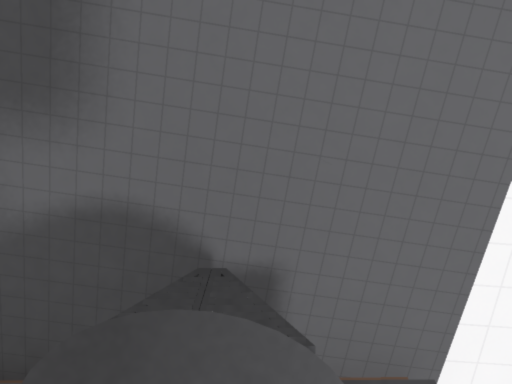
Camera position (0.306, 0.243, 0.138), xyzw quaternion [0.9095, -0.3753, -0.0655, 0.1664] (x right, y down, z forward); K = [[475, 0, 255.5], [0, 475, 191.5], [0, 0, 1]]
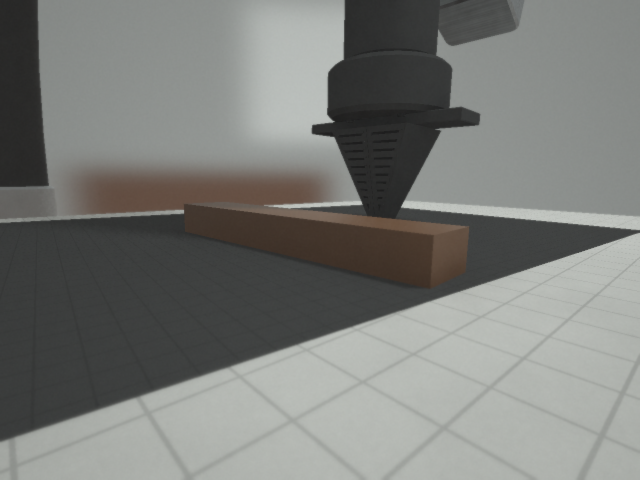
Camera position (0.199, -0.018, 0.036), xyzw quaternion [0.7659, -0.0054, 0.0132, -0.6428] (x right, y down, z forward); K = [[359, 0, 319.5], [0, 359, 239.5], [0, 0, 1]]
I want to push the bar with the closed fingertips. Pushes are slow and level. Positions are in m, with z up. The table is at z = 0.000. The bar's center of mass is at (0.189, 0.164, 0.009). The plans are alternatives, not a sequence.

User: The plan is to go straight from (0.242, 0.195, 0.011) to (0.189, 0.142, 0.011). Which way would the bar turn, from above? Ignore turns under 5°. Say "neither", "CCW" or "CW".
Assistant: CW

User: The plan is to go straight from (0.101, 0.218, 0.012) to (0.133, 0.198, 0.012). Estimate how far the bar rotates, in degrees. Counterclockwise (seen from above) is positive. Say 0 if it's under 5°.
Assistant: 0

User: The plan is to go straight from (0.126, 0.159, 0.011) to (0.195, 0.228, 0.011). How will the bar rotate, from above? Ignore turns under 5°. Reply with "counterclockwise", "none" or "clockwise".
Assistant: clockwise

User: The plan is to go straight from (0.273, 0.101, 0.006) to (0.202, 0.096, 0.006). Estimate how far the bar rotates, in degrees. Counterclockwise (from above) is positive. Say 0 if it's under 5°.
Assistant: -20
